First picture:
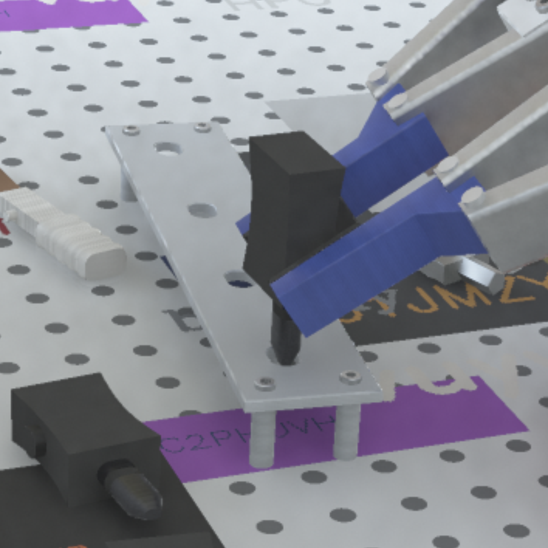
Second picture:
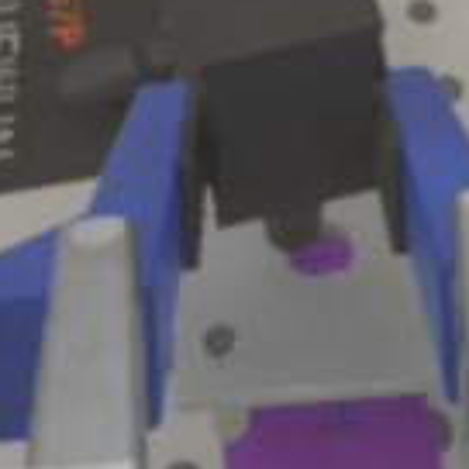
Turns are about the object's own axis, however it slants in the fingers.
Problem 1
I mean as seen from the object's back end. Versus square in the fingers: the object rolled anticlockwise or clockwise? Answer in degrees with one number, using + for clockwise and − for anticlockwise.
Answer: -10.1

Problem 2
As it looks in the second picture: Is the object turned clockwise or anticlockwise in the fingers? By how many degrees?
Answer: 10.1 degrees anticlockwise
